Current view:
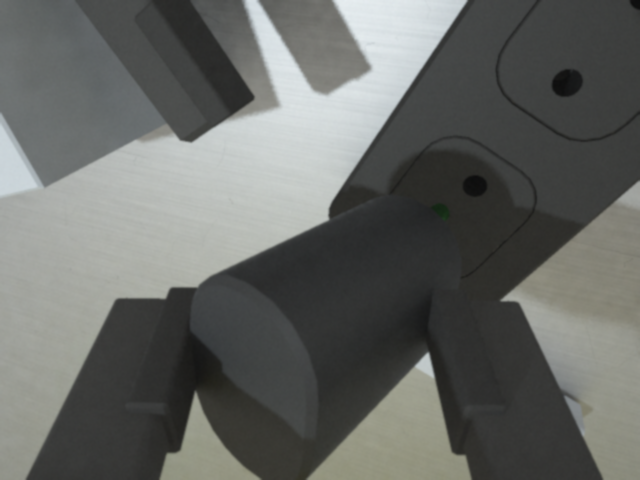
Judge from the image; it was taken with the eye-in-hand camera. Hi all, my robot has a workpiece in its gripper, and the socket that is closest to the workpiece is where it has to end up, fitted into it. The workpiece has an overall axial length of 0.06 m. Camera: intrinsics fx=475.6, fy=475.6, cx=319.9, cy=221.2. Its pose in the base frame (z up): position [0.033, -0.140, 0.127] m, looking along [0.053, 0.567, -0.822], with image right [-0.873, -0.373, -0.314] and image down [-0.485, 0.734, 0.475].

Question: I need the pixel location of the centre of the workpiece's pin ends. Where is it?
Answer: (434, 248)
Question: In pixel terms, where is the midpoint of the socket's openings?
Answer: (450, 213)
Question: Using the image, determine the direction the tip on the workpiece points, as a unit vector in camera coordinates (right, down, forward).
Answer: [0.63, -0.30, 0.72]
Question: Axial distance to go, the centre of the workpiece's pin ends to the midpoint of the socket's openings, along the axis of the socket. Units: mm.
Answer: 10.9 mm
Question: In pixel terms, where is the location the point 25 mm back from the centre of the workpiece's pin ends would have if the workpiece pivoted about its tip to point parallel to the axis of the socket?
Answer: (418, 317)
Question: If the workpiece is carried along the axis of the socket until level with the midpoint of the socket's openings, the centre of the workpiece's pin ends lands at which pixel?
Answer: (439, 226)
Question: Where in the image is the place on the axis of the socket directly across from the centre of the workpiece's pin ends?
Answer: (445, 235)
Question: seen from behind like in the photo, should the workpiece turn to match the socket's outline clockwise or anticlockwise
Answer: clockwise
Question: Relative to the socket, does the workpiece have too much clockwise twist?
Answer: No.
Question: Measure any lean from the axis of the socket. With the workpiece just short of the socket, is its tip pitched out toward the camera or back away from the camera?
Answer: Back away from the camera
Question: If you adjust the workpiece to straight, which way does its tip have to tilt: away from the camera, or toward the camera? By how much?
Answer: Toward the camera, 5 degrees
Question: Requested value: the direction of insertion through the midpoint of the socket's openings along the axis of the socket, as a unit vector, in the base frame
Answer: [0.00, 0.00, -1.00]
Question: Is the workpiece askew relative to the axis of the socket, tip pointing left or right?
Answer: Right
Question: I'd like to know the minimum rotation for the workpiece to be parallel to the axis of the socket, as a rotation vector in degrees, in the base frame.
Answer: [3, -22, 0]
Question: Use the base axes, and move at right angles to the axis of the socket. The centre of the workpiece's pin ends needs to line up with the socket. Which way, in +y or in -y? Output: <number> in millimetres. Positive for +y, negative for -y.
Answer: -4.5
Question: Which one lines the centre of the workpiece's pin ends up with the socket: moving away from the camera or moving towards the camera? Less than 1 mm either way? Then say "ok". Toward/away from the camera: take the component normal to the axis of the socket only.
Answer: Towards
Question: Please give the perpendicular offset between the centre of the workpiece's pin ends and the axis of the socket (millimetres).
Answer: 4.5 mm
